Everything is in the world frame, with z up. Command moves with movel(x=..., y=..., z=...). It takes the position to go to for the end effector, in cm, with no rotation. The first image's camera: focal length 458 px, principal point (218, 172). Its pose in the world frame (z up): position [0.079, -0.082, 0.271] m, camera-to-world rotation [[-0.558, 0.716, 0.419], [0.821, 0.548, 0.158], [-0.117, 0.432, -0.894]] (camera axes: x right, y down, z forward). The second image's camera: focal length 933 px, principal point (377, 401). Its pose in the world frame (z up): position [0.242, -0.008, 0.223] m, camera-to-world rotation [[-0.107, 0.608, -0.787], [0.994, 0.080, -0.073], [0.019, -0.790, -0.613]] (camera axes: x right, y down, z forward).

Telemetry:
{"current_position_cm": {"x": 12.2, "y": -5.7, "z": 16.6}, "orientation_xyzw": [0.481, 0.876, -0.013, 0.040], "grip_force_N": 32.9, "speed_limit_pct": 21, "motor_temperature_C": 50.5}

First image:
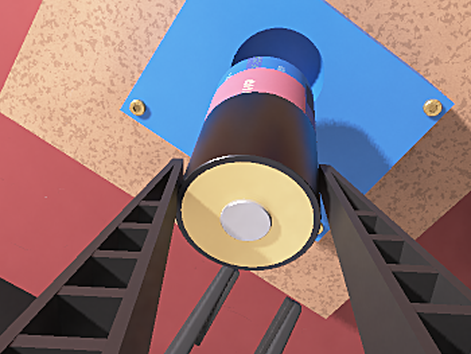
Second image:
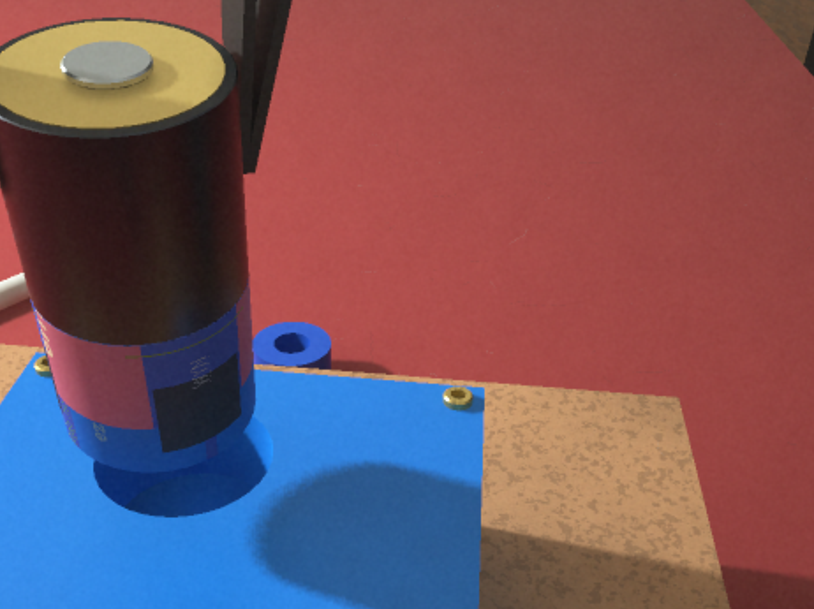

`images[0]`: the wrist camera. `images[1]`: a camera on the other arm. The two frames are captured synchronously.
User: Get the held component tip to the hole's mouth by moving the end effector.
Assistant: movel(x=11.6, y=-5.7, z=14.8)
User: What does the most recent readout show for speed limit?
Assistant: 21%
